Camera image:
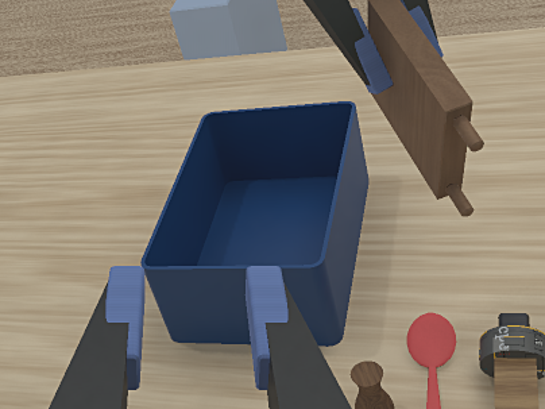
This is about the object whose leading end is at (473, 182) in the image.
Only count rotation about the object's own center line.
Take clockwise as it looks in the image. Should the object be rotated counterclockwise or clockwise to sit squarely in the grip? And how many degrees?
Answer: 6° counterclockwise
